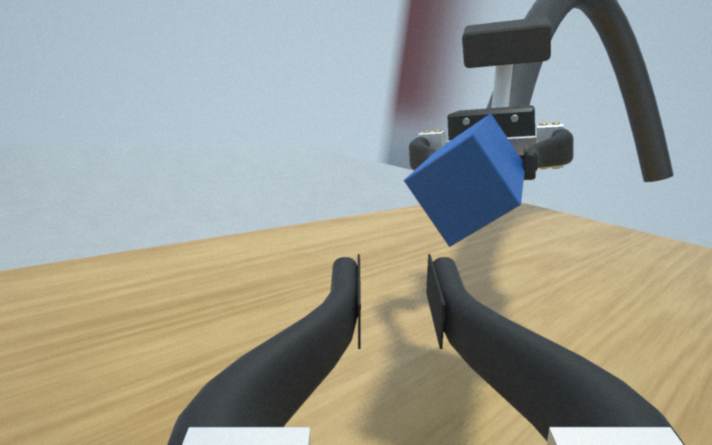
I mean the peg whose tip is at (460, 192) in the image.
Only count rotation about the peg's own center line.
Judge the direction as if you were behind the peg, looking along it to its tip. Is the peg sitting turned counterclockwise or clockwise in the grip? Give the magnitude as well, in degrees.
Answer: Clockwise, 31 degrees
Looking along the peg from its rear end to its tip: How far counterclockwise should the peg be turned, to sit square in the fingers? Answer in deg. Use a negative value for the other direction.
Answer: 31
